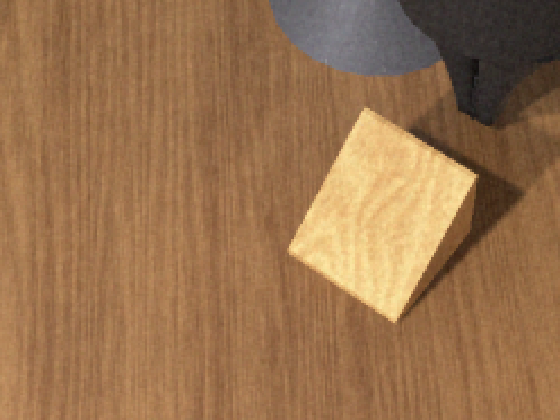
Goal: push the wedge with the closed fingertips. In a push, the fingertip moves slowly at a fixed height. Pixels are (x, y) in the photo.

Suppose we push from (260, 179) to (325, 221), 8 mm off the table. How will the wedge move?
It slides, and turns counterclockwise by about 10° (seen from above).

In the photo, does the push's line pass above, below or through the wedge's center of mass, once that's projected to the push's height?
Below it

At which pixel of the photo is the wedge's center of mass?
(391, 210)

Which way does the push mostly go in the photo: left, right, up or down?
right
